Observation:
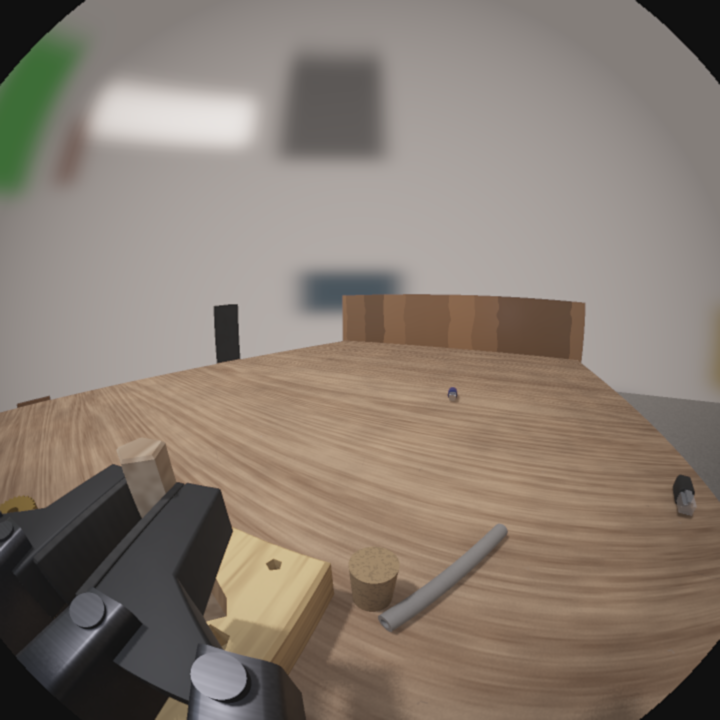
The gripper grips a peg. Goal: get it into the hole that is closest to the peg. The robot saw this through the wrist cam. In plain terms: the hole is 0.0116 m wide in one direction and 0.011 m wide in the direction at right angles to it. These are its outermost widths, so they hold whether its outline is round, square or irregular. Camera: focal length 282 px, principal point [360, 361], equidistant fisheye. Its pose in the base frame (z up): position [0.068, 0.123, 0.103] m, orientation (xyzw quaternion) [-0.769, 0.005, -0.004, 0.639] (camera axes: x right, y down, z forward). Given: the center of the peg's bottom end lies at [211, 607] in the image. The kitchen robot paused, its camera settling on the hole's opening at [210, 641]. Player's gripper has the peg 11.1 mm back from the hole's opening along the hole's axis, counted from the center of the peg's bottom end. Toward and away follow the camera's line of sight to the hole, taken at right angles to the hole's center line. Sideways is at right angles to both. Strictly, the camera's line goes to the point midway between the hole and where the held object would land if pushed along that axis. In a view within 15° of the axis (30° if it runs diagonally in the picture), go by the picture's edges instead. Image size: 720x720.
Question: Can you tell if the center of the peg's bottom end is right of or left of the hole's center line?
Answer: right
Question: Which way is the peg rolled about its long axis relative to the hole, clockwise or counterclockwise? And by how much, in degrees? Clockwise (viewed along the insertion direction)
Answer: 18° counterclockwise
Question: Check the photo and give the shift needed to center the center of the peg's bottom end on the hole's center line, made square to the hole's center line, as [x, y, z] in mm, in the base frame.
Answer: [-2.5, -6.3, 0.0]
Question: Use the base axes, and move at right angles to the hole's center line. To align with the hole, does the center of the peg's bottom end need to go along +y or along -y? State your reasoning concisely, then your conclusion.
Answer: Move right ≈ -6.5 mm, along [0.62, 0.79, 0.00]
Move farther from the camera ≈ -1.9 mm, along [-0.79, 0.62, 0.00]
y: -6.5 × 0.79 + -1.9 × 0.62 = -6.3 mm
So: -y
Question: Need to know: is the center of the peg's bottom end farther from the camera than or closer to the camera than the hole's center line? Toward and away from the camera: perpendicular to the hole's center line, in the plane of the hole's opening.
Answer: farther
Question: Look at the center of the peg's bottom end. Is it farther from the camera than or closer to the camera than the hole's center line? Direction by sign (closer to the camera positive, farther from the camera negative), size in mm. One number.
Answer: -1.9
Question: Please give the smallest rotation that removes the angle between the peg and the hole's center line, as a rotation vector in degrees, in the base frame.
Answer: [0, 0, 0]
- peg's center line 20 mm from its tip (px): [184, 561]
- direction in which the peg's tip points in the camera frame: [0.00, 0.98, 0.18]
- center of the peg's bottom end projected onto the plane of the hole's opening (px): [224, 626]
